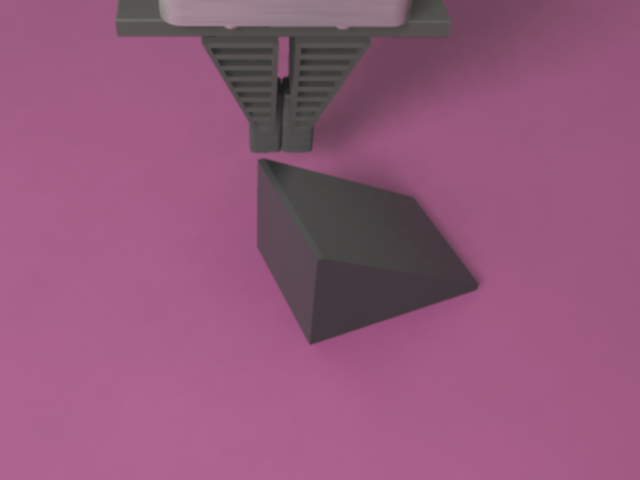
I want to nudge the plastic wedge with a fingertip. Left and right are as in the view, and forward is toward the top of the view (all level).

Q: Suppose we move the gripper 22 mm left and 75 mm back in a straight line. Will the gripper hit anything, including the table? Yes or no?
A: Yes
